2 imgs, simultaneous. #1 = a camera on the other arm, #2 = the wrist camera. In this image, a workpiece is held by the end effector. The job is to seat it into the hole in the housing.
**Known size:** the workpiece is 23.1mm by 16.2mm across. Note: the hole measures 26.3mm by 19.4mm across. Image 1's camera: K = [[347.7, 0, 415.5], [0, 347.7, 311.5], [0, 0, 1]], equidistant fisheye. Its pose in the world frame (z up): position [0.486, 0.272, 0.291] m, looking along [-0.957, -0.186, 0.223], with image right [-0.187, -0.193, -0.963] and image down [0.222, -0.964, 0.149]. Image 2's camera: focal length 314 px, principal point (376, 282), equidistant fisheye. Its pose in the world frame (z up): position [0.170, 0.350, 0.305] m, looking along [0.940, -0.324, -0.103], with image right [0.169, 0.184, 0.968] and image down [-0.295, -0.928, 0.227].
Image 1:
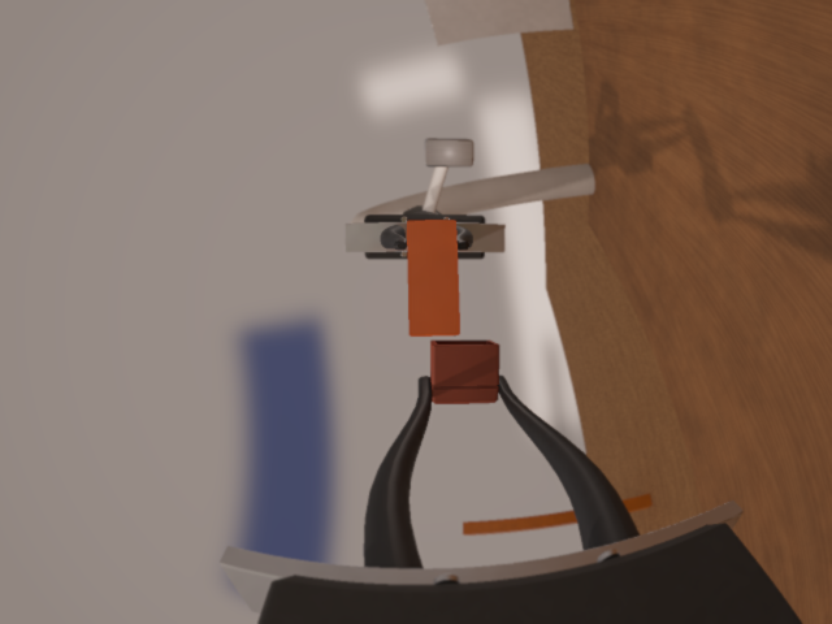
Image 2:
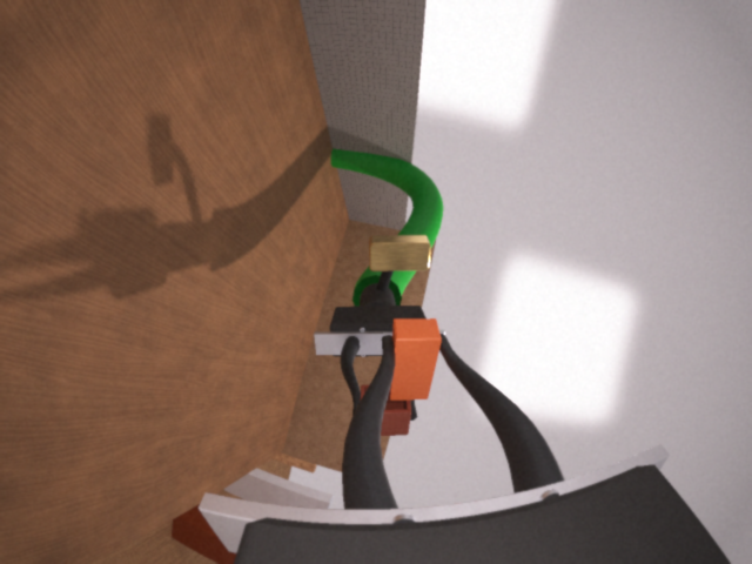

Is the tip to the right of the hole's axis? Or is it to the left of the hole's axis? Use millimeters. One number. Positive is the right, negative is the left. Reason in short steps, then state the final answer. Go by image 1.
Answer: Tip at (433, 336), hole at (463, 342)
Gap along the axis ≈ 3.2 mm
Pushed straight in, it lands at (433, 343)
Its miss has a component of 29.6 px to the left
Scale that way ≈ 2.11 px/mm
Offset = 29.6 / 2.11 = 14.0 mm
Answer: -14.0

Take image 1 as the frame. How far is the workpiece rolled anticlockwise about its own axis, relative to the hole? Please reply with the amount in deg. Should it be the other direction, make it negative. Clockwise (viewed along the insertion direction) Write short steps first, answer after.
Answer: Across its tip, its midline runs from (411, 336) to (456, 335)
Matched to the hole, that would run from (411, 336) to (456, 335)
So it's rolled about 0°
Answer: 0

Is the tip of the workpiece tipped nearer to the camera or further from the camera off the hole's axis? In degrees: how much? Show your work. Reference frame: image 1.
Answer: If it were straight, the workpiece would be seen about 85° from end-on
It's seen about 90° from end-on
Its rear end leans 90 - 85 = 5° further from the camera, so its tip points nearer to the camera
Answer: Nearer, 5°

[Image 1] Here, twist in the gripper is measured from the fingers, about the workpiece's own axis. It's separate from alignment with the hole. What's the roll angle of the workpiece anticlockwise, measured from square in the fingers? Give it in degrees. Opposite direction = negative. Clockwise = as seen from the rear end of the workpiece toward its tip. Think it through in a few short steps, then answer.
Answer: Across its tip, its midline runs from (411, 336) to (456, 335)
Square in the fingers, that would run from (411, 336) to (456, 335)
So it's rolled about 0°
Answer: 0

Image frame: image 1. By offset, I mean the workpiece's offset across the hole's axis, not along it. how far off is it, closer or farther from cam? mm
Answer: closer, 4.5 mm

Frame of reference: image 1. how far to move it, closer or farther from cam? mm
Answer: farther, 4.5 mm

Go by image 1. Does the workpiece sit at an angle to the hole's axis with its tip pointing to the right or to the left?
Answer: Right
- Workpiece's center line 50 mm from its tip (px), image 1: (431, 232)
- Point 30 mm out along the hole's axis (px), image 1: (463, 279)
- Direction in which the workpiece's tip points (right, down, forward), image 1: [0.02, 1.00, -0.08]
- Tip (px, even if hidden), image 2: (407, 390)
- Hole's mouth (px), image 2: (385, 397)
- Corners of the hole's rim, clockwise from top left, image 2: (364, 386), (404, 386), (407, 409), (364, 410)
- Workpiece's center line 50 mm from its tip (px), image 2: (416, 334)
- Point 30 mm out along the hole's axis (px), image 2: (385, 364)
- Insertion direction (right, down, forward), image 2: [0.01, 0.87, 0.49]
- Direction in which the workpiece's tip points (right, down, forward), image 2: [-0.02, 0.82, 0.57]
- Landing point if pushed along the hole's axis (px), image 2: (407, 393)

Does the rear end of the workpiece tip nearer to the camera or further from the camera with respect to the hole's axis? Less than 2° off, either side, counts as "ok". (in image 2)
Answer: Nearer

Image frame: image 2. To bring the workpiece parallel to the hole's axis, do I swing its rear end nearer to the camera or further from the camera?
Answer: Further
